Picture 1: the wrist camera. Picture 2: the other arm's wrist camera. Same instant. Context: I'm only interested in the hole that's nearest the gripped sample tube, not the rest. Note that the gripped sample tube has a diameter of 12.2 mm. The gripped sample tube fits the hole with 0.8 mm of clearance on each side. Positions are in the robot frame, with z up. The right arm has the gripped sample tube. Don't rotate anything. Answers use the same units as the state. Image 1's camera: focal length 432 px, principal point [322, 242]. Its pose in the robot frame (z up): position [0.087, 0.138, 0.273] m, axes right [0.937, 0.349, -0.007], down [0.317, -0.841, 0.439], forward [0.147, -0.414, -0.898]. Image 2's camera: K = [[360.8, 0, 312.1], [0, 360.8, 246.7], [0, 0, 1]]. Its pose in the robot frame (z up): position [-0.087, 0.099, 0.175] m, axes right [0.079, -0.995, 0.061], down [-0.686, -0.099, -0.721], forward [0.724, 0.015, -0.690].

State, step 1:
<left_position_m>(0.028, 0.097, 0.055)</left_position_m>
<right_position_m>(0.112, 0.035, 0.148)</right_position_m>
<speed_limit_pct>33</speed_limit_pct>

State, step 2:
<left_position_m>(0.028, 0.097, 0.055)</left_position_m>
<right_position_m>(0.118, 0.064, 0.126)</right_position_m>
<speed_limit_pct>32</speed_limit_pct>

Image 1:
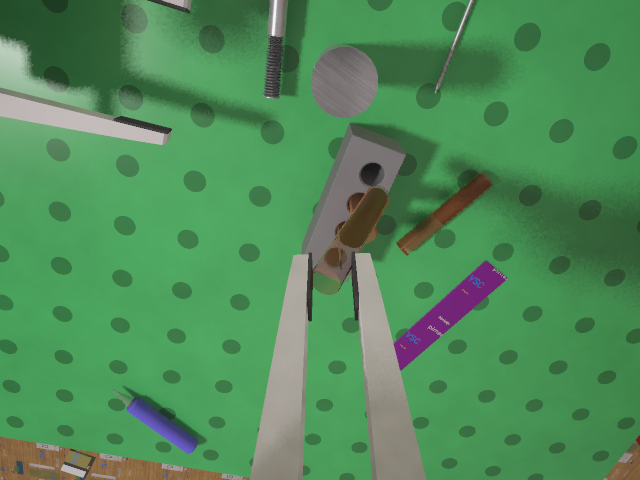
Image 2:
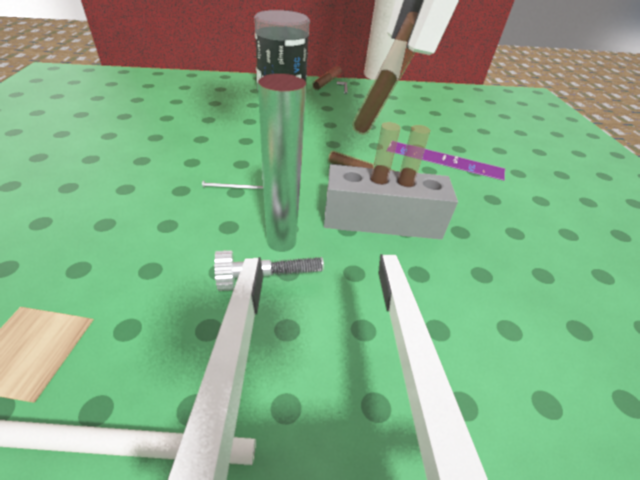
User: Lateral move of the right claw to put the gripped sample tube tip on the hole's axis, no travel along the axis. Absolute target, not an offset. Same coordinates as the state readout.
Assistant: (0.119, 0.064, 0.126)
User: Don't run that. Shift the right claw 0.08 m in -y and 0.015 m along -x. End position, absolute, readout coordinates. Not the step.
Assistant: (0.103, -0.016, 0.126)
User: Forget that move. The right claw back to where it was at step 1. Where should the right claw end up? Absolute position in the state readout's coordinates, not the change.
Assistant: (0.112, 0.035, 0.148)
